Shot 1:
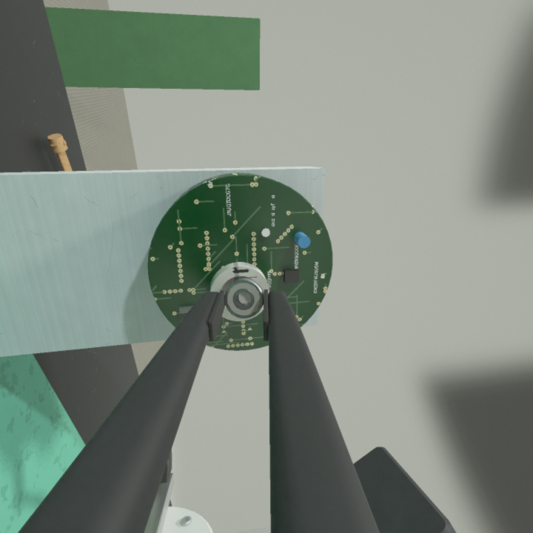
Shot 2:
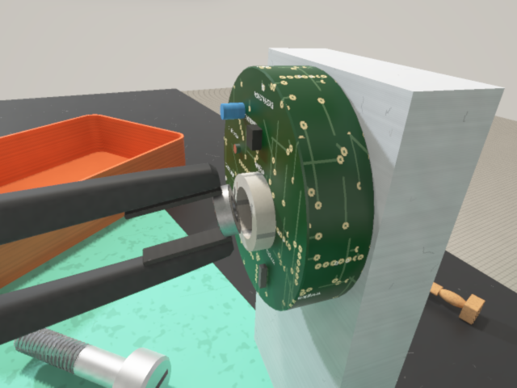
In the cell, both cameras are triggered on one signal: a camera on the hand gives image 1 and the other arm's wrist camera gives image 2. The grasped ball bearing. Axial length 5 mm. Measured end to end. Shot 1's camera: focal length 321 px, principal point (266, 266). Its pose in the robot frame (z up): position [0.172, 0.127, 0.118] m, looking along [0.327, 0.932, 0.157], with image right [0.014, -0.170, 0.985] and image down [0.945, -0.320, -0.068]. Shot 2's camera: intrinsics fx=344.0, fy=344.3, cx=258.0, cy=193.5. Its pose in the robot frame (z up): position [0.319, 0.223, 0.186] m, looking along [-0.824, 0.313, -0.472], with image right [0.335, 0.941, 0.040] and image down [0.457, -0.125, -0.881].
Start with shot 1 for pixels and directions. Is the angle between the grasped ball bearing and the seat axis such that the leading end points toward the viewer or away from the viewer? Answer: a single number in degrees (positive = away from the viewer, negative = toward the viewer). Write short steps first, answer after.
Leading end at (245, 297)
10 mm back along its center line: (241, 301)
If it were straight, that would be at (248, 307)
The difference has a component of 7.1 px toward the viewer
At about 2.32 px/mm, that's 7.1 / 2.32 = 3.1 mm
Its tail end leans asin(3.1 / 10) = 18° that way, so its leading end points away from the viewer
=> 18
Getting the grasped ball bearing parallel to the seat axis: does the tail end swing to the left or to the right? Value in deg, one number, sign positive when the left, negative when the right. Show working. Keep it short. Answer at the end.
Leading end at (245, 297)
10 mm back along its center line: (241, 301)
If it were straight, that would be at (248, 307)
The difference has a component of 5.5 px to the left
At about 2.59 px/mm, that's 5.5 / 2.59 = 2.1 mm
Its tail end leans asin(2.1 / 10) = 12° that way, so its leading end points to the right
=> -12
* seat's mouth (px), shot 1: (240, 294)
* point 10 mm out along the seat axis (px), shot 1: (242, 304)
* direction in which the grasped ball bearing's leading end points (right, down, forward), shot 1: [0.11, -0.07, 0.99]
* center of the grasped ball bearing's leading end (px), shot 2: (234, 208)
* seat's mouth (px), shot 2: (243, 212)
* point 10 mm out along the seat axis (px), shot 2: (213, 217)
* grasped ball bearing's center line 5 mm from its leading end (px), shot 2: (219, 212)
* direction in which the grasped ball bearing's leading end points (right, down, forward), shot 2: [0.97, -0.23, -0.05]
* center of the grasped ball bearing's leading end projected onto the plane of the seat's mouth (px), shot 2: (243, 207)
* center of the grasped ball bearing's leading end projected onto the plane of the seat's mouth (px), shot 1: (244, 294)
